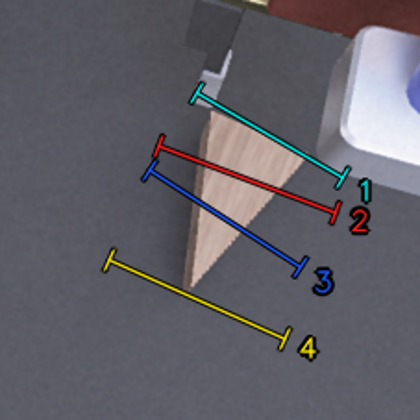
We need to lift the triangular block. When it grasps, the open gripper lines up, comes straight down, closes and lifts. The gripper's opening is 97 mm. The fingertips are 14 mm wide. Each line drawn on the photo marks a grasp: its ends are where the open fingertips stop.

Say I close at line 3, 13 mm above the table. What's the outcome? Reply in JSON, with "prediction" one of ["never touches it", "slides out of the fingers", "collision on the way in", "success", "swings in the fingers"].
{"prediction": "success"}
